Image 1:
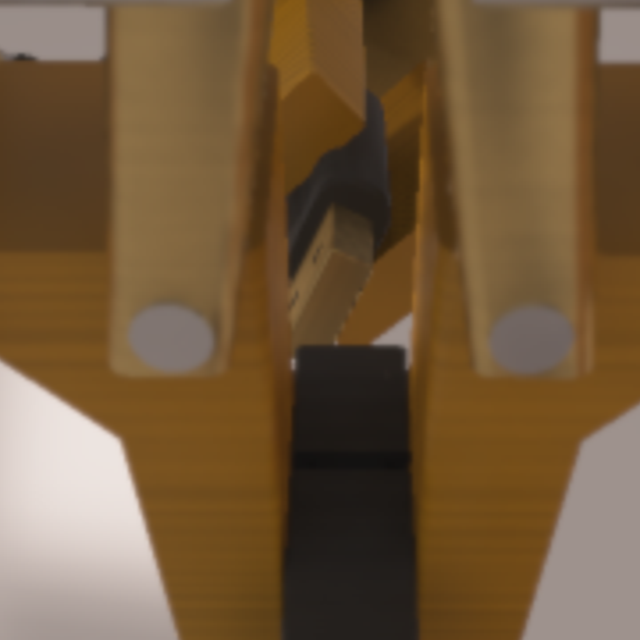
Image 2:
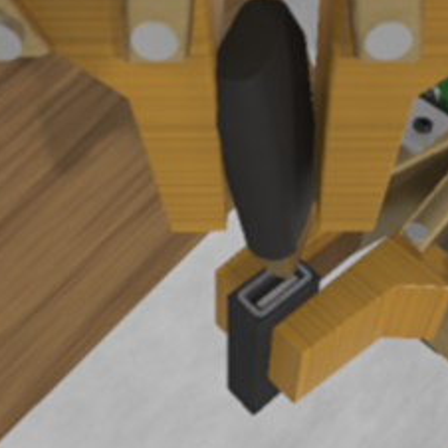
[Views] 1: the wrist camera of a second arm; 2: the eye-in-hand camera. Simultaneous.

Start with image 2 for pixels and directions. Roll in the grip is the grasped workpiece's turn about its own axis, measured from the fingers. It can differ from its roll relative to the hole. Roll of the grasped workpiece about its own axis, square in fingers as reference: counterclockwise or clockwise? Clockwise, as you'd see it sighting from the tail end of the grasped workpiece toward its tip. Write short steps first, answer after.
Across its tip, its midline runs from (279, 243) to (303, 250)
Square in the fingers, that would run from (278, 247) to (303, 246)
So it's rolled about 21° clockwise
=> Clockwise
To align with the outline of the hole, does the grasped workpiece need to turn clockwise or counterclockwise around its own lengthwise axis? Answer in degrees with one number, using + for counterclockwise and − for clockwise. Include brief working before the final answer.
Across its tip, its midline runs from (279, 243) to (303, 250)
Matched to the hole, that would run from (282, 239) to (300, 255)
So it's rolled about 26° counterclockwise
=> -26
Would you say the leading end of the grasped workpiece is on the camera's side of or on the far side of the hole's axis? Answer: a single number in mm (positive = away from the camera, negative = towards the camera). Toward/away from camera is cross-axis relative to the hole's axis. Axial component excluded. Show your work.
Image 2: tip at (291, 247), hole at (275, 285)
Image 1: tip at (325, 312), hole at (350, 418)
Let g be the gap along the axis, d the offset away from image 2's camera, and s the offset to the right in image 2
s ≈ 2.2 mm
In image 2 it looks 6.8 mm out along the axis: 0.55 g + 0.83 d - 0.01 s = 6.8
In image 1 it looks -2.5 mm across the axis (right is positive): 0.66 d - 0.75 s = -2.5
Solving: g = 14.3 mm, d = -1.3 mm
=> -1.3
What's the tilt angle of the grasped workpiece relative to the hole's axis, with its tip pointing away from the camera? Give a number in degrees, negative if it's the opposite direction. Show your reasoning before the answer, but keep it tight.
If it were straight, the grasped workpiece would be seen about 37° from end-on
It's seen about 28° from end-on
Its tail end leans 37 - 28 = 9° towards the camera, so its tip points away from the camera
=> 9
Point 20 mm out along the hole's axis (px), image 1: (351, 280)
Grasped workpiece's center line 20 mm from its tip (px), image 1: (328, 232)
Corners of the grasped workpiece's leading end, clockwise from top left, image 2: (290, 215), (314, 221), (291, 280), (266, 273)
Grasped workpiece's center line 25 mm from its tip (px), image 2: (275, 166)
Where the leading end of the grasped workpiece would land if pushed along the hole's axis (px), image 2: (286, 292)
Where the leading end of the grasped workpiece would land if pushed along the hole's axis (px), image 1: (322, 413)
